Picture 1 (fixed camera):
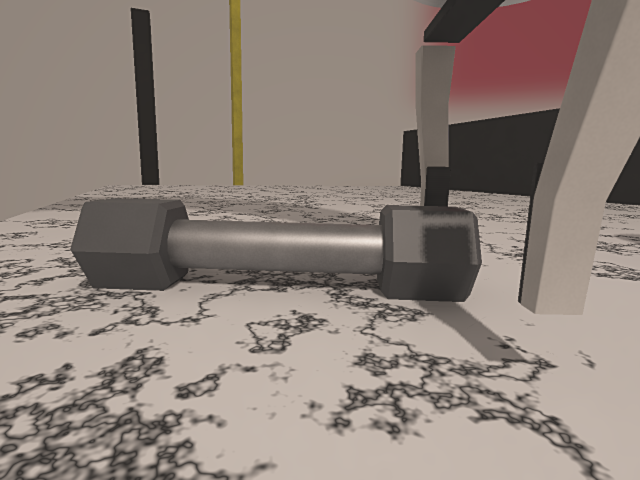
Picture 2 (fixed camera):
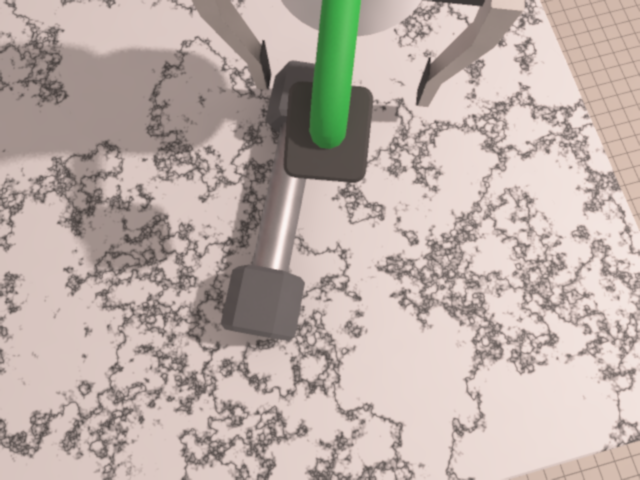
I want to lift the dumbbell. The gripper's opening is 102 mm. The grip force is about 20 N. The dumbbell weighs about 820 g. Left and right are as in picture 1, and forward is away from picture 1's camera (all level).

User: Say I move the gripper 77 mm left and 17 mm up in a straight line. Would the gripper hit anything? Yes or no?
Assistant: No
